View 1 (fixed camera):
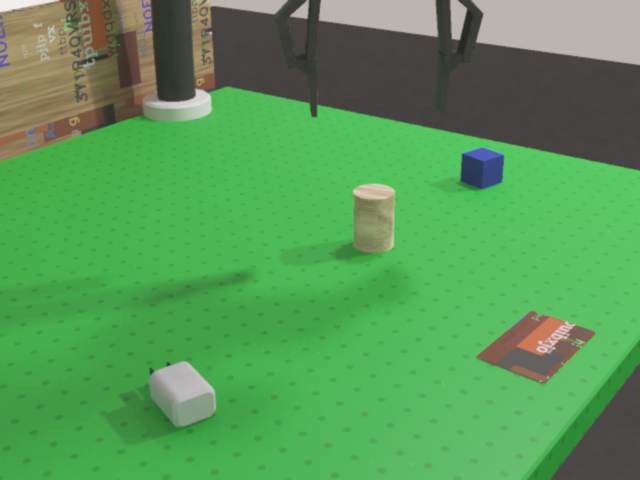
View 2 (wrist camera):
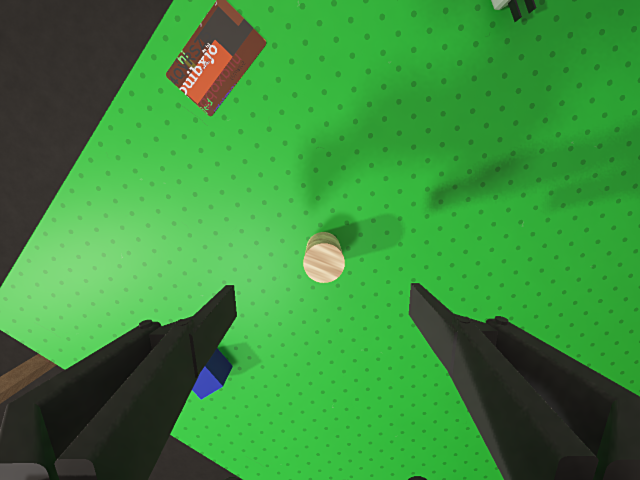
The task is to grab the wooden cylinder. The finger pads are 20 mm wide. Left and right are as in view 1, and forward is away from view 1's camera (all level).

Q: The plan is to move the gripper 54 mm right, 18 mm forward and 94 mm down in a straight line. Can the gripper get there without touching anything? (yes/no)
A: no
